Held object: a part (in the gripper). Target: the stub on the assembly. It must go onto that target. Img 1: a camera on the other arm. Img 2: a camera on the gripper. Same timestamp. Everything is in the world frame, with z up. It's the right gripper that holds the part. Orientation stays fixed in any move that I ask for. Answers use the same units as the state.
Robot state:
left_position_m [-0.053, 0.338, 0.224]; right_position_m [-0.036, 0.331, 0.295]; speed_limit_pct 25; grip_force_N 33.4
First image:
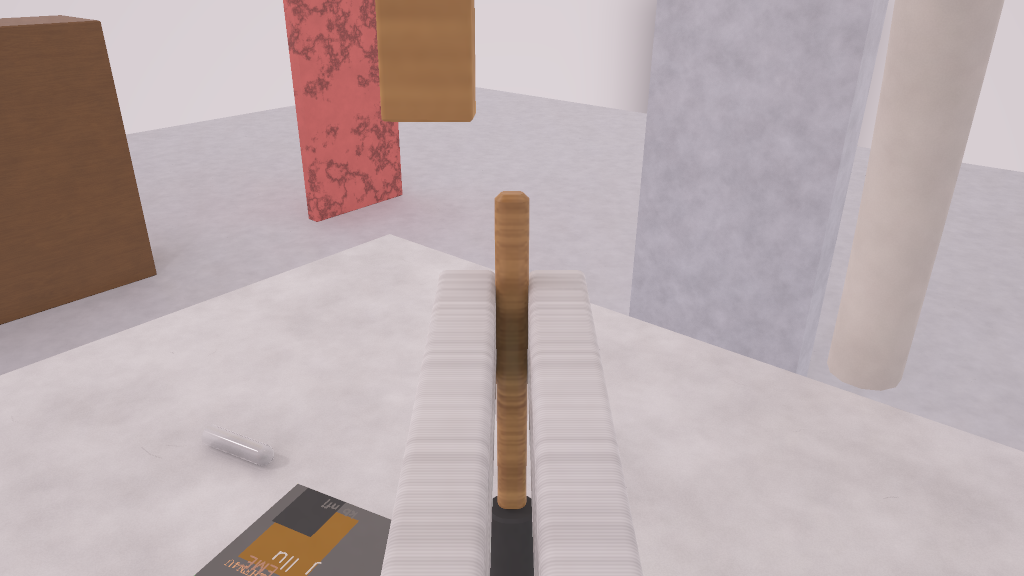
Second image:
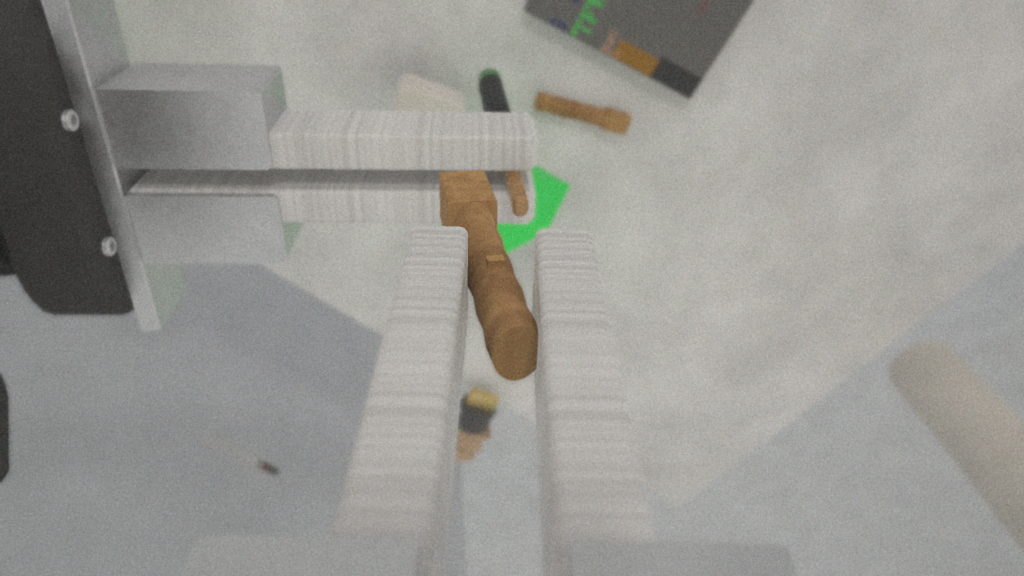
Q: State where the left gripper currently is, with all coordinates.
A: [-0.053, 0.338, 0.224]
